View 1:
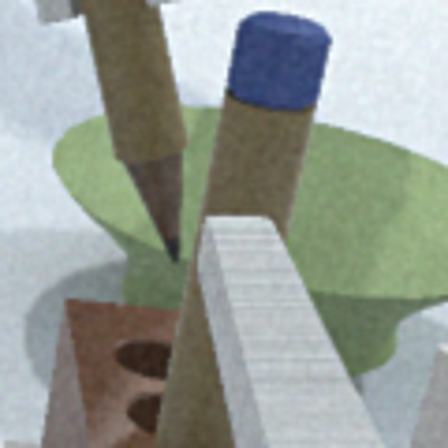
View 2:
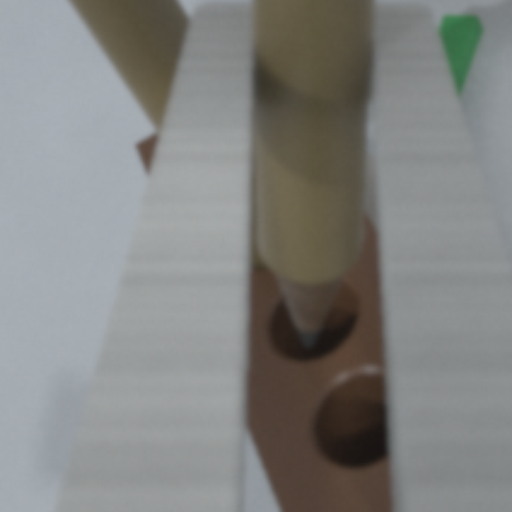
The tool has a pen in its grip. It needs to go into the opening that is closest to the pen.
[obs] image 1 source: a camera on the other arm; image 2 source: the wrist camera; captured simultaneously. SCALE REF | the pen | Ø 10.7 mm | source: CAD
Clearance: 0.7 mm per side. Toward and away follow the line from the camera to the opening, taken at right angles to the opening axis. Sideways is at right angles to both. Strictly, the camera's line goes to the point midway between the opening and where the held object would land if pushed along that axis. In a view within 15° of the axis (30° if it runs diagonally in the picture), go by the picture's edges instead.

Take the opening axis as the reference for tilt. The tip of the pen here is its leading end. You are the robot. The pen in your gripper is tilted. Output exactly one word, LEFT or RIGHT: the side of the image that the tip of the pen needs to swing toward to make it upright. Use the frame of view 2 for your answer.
RIGHT
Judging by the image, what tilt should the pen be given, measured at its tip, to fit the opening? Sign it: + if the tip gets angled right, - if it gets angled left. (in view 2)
19.6°
